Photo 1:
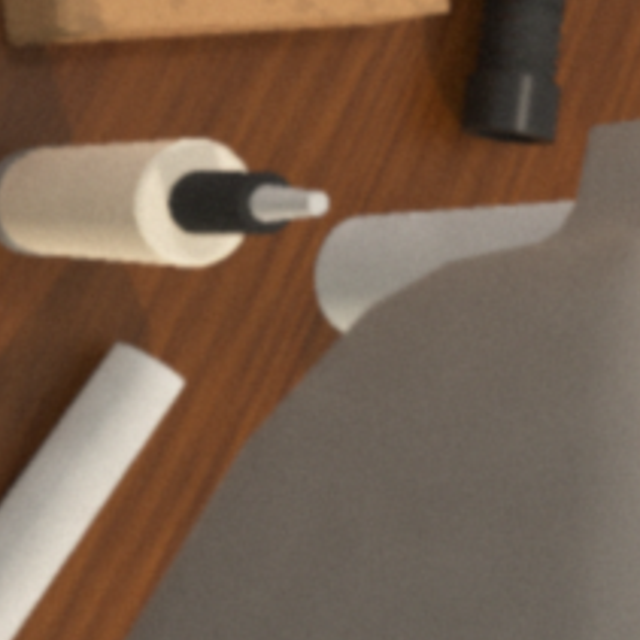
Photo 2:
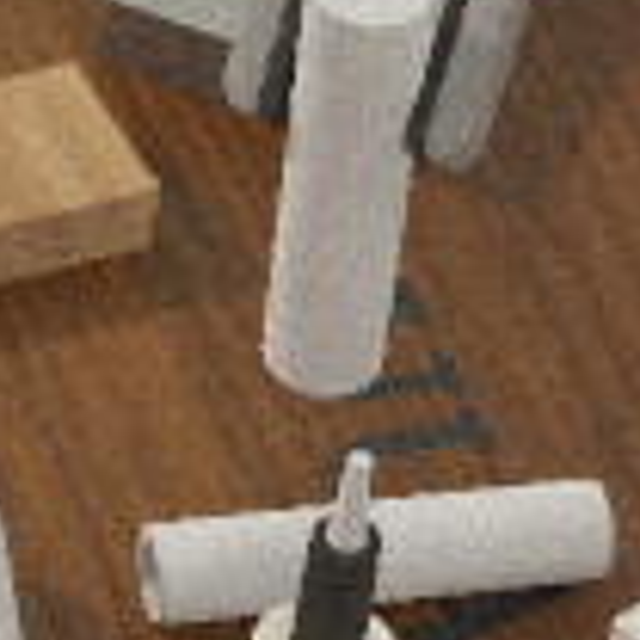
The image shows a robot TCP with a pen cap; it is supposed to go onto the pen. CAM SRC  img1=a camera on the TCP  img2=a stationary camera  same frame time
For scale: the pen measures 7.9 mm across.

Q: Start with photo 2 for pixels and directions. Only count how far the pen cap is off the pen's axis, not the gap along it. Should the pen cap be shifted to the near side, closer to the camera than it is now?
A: Yes
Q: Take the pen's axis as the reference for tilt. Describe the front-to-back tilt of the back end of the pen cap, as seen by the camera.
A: Leaning toward the camera
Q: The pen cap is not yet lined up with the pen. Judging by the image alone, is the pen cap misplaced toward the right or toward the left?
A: Toward the left
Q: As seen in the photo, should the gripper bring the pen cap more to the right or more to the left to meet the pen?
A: It should bring it more to the right.
